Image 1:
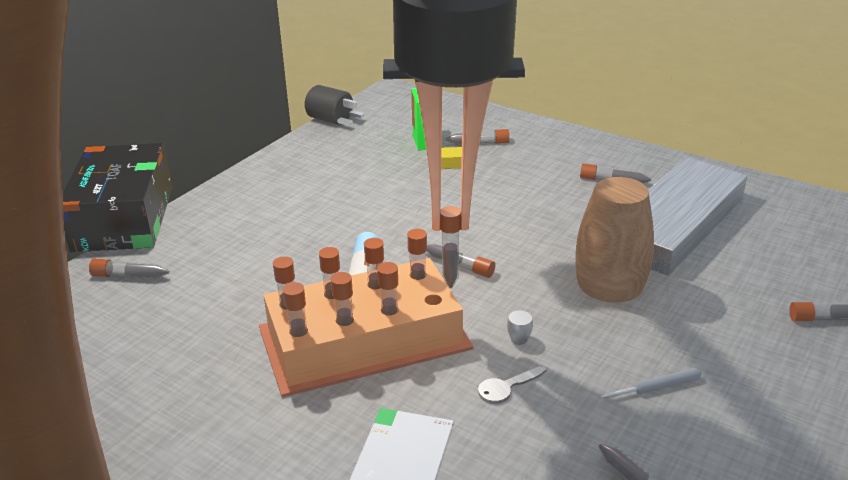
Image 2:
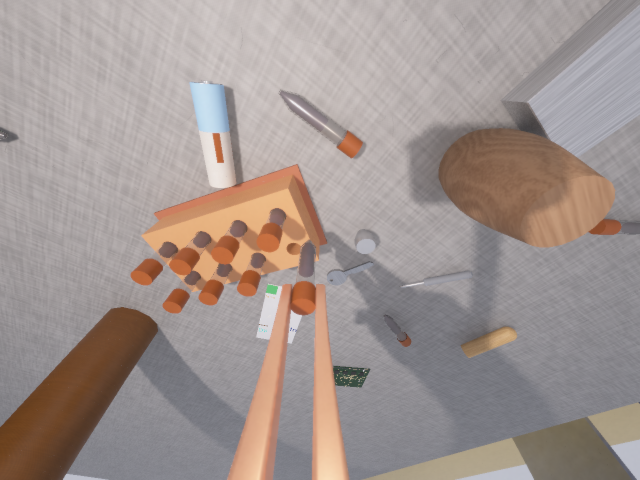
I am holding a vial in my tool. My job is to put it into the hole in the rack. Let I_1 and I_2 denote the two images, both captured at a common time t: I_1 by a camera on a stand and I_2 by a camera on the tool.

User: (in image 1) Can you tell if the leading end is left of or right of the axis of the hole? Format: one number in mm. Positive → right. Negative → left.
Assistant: 13.1

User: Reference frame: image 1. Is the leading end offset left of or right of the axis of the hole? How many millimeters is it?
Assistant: right, 13.1 mm

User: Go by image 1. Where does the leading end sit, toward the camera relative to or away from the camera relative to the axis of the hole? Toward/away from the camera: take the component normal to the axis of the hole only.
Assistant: away

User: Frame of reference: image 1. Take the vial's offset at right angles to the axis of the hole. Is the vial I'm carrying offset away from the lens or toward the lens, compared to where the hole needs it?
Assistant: It's offset away from the lens.

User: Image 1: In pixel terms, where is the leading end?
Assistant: [450, 288]

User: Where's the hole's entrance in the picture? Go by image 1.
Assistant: [433, 299]

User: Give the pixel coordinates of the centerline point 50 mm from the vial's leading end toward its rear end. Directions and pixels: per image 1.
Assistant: [450, 232]

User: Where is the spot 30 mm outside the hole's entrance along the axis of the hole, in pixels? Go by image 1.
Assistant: [432, 267]

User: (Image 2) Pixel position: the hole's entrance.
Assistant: [294, 249]

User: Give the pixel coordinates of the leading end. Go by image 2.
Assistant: [309, 241]

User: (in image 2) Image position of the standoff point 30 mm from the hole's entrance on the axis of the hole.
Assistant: [289, 272]

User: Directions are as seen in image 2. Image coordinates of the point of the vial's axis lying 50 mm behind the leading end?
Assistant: [304, 284]

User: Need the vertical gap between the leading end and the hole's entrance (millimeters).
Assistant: 2.7 mm

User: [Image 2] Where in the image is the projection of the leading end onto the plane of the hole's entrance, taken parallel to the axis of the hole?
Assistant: [309, 239]

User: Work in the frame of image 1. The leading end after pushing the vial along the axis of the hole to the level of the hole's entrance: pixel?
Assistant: [450, 290]
